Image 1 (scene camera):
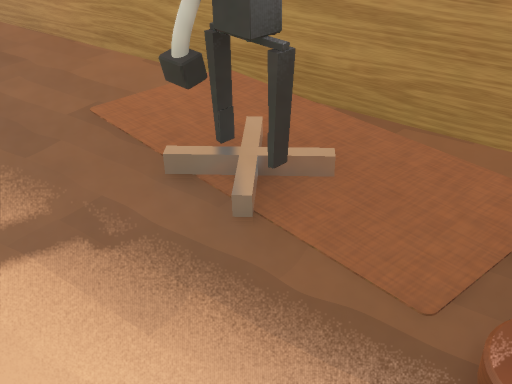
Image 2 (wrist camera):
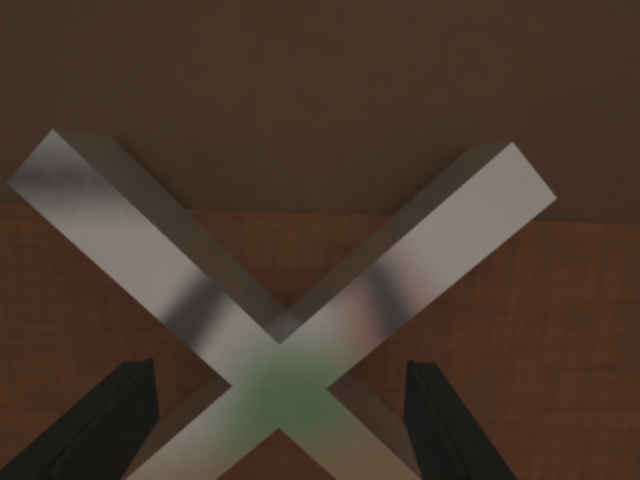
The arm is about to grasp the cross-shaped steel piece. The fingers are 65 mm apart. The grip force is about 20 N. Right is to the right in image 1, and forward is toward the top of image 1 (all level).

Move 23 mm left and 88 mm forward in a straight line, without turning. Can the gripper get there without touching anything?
No.
